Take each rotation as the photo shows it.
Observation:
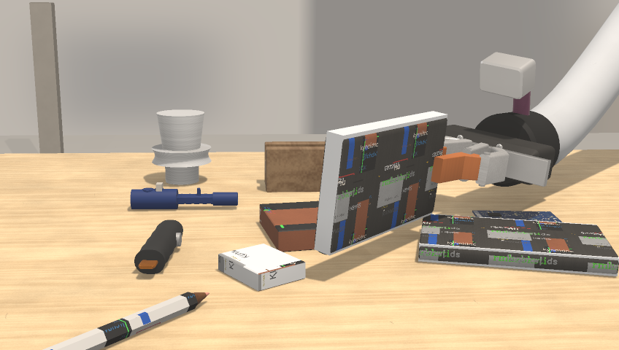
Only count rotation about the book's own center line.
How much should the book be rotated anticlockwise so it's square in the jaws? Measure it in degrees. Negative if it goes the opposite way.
1
